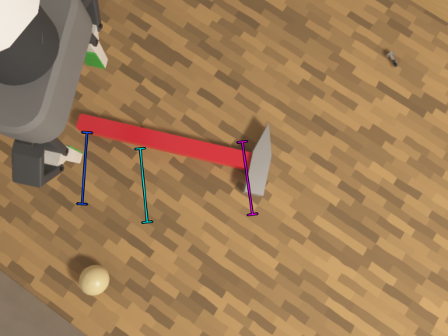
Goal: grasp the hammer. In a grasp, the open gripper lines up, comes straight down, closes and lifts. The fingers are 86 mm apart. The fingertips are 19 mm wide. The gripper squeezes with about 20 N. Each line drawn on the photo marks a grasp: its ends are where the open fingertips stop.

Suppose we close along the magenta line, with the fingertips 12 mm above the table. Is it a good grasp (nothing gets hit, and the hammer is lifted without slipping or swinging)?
Yes
